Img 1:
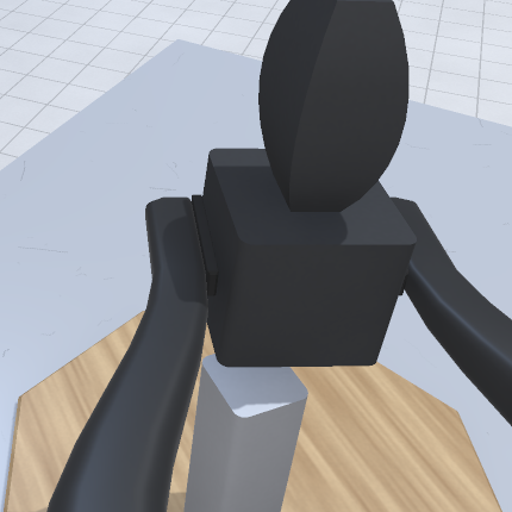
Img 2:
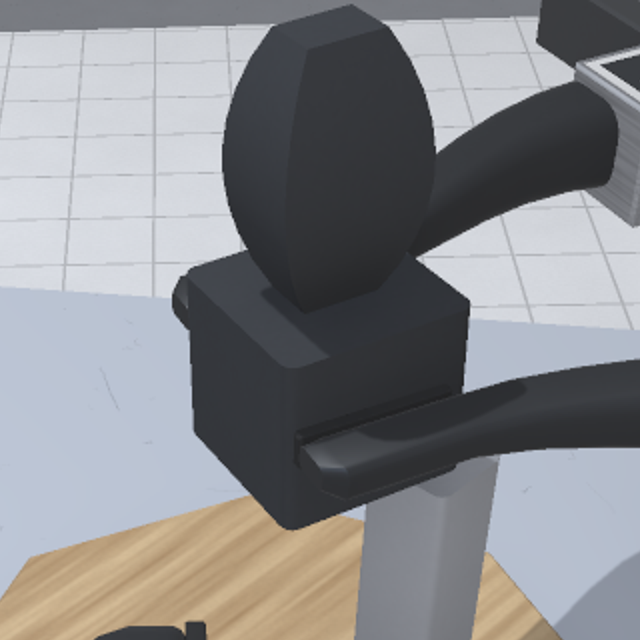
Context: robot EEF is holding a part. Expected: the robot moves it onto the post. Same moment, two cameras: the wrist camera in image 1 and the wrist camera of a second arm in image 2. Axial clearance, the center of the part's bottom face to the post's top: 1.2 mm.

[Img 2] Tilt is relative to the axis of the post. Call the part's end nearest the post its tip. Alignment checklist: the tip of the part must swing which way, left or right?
left
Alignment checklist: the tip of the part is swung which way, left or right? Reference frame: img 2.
right
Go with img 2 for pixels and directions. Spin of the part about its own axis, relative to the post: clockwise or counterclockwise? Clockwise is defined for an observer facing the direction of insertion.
Clockwise
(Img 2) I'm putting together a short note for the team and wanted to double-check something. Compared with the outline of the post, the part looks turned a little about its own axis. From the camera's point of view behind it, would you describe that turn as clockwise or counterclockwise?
Clockwise
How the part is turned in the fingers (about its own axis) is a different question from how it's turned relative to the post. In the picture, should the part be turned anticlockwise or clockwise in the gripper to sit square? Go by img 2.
clockwise
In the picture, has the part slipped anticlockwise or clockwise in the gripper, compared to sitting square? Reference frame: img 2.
anticlockwise
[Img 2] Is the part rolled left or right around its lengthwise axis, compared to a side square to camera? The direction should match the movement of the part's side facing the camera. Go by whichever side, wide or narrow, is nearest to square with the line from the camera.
Right
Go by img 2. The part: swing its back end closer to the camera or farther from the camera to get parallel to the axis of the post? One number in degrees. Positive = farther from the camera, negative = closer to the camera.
-1
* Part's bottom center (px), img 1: (278, 310)
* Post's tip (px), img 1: (254, 376)
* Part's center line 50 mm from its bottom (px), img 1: (346, 11)
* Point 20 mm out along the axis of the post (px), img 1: (272, 272)
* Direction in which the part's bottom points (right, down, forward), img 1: [-0.04, 0.85, 0.53]
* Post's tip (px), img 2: (434, 455)
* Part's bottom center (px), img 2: (321, 448)
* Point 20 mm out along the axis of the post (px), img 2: (451, 318)
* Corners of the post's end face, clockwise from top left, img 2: (364, 456), (426, 413), (505, 454), (443, 501)
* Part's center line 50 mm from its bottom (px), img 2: (329, 55)
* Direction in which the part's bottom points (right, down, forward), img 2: [0.07, 0.76, 0.65]
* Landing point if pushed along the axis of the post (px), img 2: (321, 456)
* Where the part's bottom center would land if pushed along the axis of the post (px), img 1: (277, 316)
